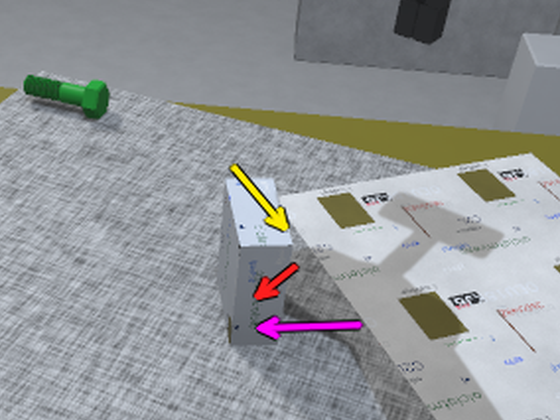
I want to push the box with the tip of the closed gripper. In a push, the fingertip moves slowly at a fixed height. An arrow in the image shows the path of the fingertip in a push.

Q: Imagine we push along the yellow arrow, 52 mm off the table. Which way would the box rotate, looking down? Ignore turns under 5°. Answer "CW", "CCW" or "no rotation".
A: CW
